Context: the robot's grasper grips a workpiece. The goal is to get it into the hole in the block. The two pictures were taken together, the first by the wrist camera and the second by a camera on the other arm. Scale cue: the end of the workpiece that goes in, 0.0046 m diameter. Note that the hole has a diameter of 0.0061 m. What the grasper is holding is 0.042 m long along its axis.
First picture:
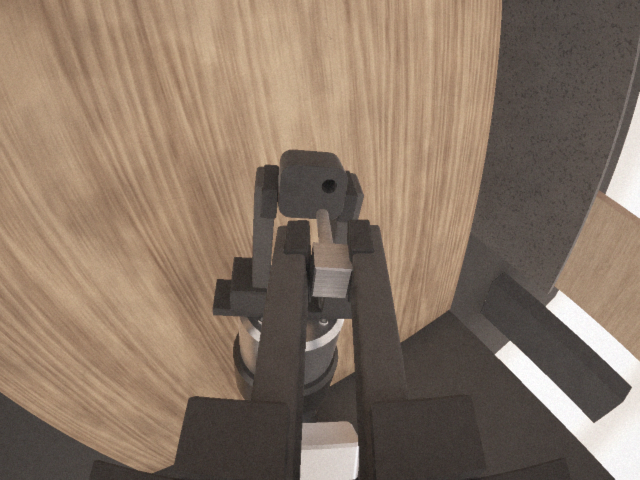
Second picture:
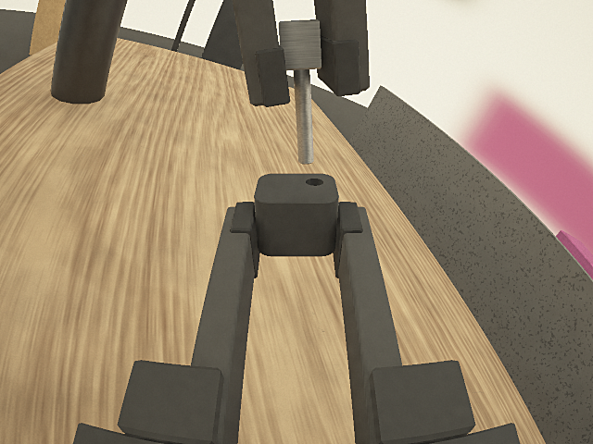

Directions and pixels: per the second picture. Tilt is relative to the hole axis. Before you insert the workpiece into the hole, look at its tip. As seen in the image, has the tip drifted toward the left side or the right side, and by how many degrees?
The right side, 3.2 degrees

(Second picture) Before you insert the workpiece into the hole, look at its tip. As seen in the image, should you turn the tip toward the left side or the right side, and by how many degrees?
The left side, 3.2 degrees

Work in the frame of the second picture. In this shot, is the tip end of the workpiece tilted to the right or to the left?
It's tilted to the right.

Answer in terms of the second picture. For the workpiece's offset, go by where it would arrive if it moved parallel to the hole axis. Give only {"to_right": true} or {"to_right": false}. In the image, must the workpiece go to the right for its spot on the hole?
{"to_right": true}

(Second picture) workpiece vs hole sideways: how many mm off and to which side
2.8 mm, left

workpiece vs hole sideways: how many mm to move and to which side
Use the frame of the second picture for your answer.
2.8 mm, right

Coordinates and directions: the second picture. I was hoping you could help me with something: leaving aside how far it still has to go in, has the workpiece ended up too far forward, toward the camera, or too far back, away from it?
forward

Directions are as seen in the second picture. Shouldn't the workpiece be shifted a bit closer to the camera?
No

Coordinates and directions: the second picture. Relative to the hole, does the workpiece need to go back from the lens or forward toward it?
Back from the lens, 7.4 mm.
